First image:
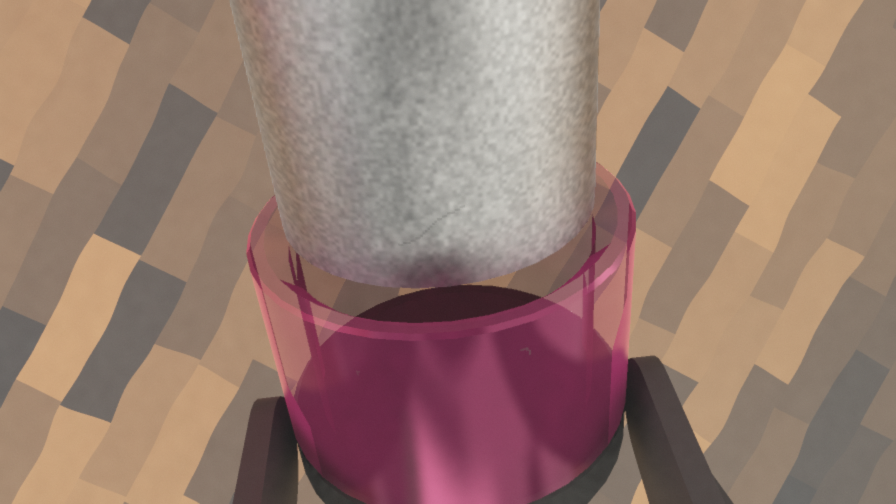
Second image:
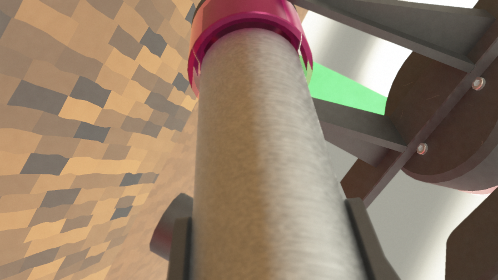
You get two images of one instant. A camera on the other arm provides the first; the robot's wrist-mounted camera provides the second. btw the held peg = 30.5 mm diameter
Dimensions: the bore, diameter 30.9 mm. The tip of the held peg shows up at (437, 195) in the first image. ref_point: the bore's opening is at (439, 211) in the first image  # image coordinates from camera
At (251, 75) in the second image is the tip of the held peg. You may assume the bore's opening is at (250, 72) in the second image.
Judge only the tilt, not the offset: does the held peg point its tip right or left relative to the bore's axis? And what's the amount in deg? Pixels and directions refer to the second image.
0.0°

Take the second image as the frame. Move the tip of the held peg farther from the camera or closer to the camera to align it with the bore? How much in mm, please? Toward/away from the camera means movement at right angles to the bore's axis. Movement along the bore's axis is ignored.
0.0 mm

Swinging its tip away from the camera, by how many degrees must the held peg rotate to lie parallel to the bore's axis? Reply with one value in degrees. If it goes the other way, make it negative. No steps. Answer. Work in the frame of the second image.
0.0

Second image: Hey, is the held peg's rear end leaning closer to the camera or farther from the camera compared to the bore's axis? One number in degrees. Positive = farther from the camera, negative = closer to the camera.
0.0
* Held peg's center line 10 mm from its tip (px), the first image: (427, 100)
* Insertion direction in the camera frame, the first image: [0.08, 0.83, 0.55]
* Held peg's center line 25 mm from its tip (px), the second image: (257, 125)
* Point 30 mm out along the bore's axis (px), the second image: (258, 133)
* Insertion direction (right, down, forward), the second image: [-0.06, -0.63, 0.77]
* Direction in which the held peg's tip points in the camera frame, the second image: [-0.06, -0.63, 0.77]
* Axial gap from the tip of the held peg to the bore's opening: 1.9 mm
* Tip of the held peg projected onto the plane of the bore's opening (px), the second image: (250, 72)
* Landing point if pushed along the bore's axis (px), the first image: (439, 211)
